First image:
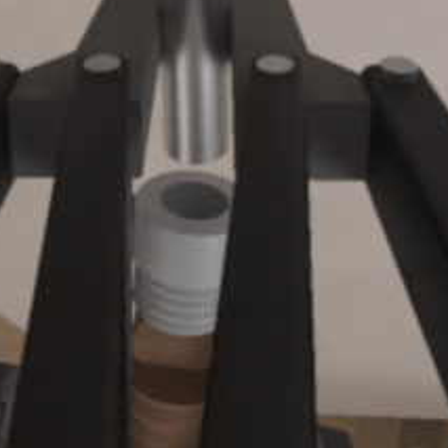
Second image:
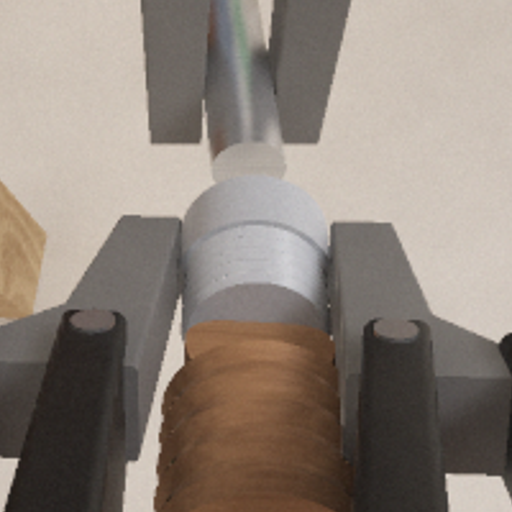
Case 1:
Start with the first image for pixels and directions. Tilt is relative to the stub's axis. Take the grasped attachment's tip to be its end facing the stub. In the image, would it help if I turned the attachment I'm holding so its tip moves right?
No

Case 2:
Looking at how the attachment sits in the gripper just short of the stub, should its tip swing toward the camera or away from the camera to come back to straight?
Its tip should swing 10.6° toward the camera.

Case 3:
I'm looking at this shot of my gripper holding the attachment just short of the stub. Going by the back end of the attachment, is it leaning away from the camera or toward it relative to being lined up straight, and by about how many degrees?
Toward the camera, 10.6°
